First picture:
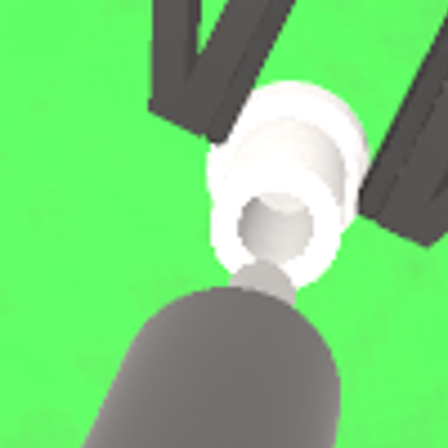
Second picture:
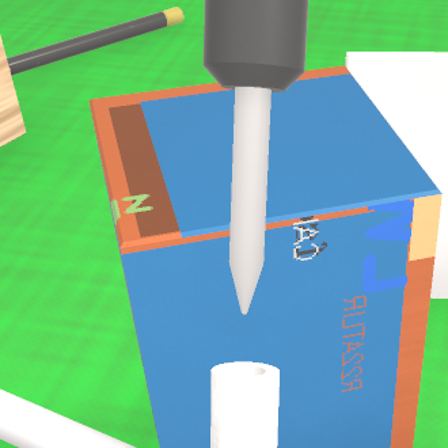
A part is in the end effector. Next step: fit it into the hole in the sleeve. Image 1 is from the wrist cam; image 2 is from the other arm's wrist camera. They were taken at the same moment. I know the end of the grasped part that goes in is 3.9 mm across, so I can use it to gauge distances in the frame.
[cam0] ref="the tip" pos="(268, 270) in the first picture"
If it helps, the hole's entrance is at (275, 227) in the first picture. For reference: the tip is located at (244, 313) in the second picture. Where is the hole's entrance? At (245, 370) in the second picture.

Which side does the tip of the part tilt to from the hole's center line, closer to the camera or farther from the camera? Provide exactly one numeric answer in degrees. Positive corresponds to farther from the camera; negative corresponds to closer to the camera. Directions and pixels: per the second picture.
-2

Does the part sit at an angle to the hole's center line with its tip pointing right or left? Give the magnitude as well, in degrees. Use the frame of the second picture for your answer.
Left, 1 deg
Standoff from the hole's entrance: 6.4 mm
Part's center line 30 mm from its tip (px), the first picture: (223, 415)

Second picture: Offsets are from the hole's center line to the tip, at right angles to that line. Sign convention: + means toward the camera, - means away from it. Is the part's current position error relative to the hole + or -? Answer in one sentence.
The error is -.
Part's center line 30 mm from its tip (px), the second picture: (255, 34)
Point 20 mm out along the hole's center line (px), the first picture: (259, 300)
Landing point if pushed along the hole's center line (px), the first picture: (273, 247)
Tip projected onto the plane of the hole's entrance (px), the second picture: (243, 367)
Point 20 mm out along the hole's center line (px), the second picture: (249, 193)

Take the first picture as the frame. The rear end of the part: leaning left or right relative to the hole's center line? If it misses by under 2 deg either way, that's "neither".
neither

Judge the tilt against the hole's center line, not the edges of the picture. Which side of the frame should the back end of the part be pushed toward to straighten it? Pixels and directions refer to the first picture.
Right
